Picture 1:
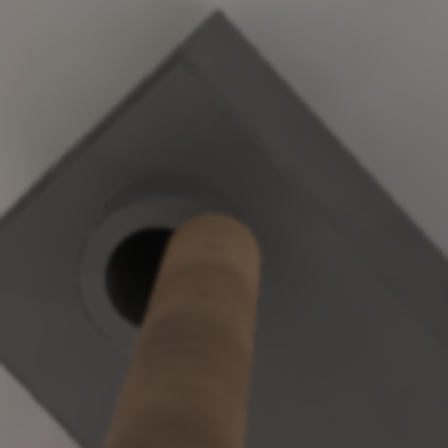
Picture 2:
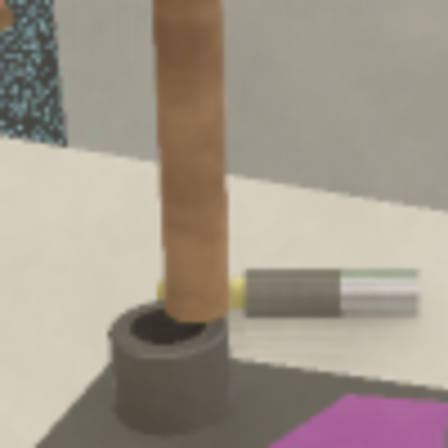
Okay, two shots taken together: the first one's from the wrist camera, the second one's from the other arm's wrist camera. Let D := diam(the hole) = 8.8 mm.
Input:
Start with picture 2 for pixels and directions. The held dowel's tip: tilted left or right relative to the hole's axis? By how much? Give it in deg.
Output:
2° left

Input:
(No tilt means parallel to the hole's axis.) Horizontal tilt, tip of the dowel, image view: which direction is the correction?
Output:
Right

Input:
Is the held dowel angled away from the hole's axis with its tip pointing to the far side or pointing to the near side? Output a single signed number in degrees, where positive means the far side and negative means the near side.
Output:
1

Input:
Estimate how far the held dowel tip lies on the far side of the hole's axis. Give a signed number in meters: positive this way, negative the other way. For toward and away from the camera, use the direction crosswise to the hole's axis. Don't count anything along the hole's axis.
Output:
0.0033

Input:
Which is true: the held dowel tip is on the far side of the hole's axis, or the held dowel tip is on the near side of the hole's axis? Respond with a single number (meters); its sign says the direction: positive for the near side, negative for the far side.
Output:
-0.0033
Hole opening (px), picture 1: (158, 279)
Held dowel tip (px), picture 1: (212, 260)
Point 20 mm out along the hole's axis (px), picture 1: (130, 341)
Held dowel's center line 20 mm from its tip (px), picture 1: (199, 325)
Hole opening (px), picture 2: (168, 325)
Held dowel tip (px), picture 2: (197, 307)
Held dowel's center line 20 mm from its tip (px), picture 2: (192, 153)
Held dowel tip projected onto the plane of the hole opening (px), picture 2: (197, 309)
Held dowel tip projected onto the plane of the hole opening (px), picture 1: (213, 259)

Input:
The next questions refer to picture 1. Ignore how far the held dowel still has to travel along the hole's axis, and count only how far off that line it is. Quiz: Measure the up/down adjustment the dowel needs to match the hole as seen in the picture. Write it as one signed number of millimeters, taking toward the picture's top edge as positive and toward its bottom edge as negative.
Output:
-1.8 mm

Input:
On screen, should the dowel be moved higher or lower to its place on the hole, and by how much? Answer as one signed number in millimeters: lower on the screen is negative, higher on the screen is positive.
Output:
-1.8 mm
